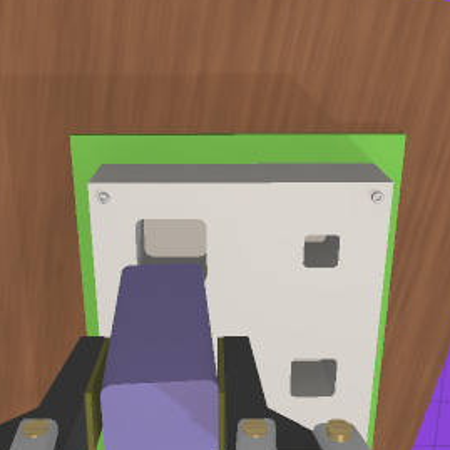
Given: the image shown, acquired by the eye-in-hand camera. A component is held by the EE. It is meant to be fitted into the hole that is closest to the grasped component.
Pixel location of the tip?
[163, 300]

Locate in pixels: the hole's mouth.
[171, 252]

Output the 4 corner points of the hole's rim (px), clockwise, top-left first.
[134, 219], [206, 218], [207, 283], [137, 283]

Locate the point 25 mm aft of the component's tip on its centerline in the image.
[162, 346]

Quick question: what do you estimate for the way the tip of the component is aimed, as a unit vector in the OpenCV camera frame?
[-0.07, -0.32, 0.95]

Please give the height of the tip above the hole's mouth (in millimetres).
36.2

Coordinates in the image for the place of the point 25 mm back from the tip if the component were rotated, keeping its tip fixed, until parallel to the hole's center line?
[155, 346]

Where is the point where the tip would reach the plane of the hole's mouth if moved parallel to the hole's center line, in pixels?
[171, 252]

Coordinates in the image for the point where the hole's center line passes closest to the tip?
[163, 300]

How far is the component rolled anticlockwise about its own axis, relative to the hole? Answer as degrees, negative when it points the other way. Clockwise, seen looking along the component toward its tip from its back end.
0
